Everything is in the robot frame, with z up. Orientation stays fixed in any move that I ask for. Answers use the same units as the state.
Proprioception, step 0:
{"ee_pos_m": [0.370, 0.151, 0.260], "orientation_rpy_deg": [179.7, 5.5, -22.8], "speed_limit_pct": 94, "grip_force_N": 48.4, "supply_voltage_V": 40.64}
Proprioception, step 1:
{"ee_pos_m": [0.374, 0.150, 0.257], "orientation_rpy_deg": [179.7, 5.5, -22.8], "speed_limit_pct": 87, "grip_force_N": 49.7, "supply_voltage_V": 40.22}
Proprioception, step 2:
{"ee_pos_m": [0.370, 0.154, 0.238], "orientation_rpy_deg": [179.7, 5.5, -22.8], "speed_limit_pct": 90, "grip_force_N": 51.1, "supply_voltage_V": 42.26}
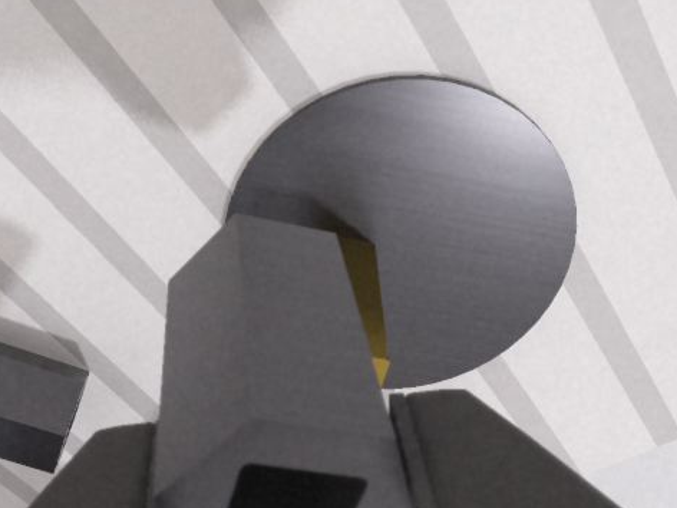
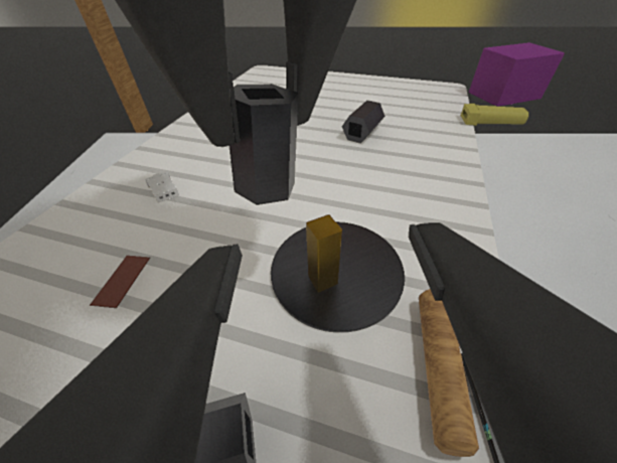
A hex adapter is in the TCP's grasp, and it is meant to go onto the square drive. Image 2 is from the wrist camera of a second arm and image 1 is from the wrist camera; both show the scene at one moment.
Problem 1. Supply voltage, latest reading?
42.26 V
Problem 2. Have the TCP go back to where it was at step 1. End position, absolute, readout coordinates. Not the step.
[0.374, 0.150, 0.257]
